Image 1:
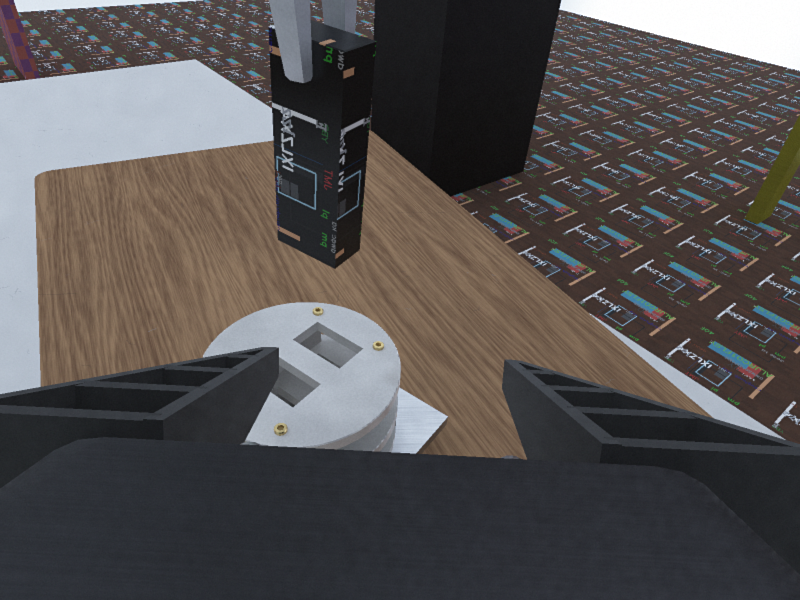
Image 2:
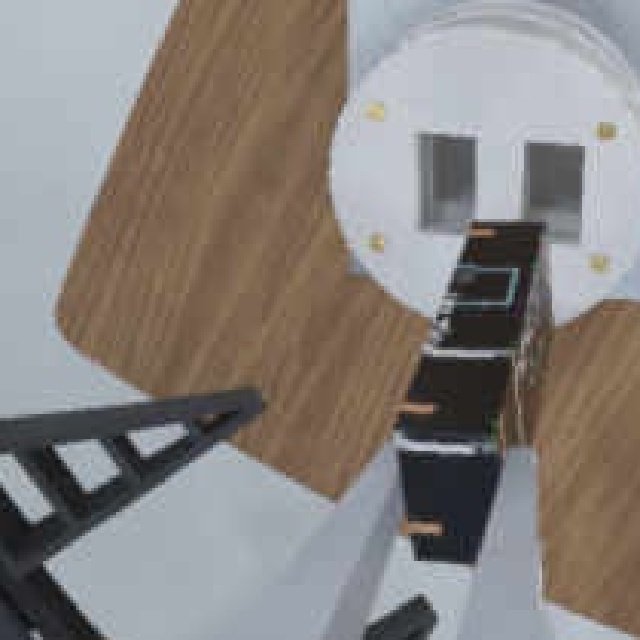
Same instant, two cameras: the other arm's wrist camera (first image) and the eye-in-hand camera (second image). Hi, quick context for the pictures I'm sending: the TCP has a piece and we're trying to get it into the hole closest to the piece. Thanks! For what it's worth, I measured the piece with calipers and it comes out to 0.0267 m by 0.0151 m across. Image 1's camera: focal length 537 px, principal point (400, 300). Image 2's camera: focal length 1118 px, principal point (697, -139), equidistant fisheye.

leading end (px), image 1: (318, 245)
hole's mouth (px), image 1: (327, 344)
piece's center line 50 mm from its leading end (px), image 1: (321, 115)
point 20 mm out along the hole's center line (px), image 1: (327, 309)
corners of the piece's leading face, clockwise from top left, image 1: (277, 240), (304, 223), (359, 250), (334, 269)
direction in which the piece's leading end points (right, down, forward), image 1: [-0.11, 0.74, 0.66]
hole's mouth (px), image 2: (551, 194)
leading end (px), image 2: (514, 277)
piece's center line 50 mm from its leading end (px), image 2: (476, 414)
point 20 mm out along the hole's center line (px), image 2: (544, 223)
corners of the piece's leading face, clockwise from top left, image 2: (473, 219), (547, 221), (553, 332), (483, 330)
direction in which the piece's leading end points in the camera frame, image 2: [-0.02, -0.12, 0.99]
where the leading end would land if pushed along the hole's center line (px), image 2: (539, 192)
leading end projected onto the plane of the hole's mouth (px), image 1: (322, 347)
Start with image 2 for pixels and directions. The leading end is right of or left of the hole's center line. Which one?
left
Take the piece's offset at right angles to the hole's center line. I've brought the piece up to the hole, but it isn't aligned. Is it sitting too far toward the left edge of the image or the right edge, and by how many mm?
The left edge, 3.1 mm
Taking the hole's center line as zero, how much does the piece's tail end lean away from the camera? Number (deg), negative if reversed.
+4
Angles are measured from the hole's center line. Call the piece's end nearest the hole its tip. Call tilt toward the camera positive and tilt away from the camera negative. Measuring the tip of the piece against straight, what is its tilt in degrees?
+4°
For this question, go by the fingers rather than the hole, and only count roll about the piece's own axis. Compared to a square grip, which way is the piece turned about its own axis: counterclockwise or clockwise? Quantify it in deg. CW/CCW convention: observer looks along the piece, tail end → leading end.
0°
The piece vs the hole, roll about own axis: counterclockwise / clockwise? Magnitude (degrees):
counterclockwise, 4°
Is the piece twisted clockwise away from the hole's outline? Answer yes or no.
No
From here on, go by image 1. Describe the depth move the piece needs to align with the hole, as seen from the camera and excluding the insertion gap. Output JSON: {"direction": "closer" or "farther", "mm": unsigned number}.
{"direction": "farther", "mm": 2.0}
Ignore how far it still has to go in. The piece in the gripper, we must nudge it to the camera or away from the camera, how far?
Away from the camera, 2.0 mm.
